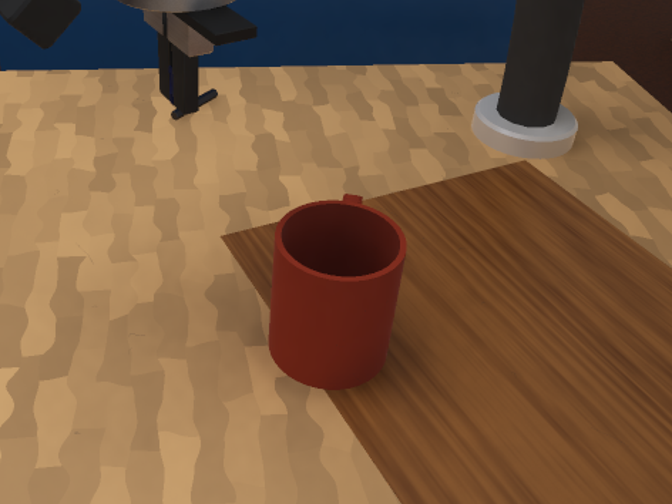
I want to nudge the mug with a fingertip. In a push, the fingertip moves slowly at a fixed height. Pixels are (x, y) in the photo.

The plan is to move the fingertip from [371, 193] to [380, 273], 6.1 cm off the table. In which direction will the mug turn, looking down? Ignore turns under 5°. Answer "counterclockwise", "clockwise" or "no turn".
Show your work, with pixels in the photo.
In the photo, it goes mostly down.
The center of mass is at [334, 294]. Projected to the push's height, it's at [338, 261].
The push's line passes right of the center of mass.
Pushing down, right of the center of mass, turns it clockwise.
Answer: clockwise
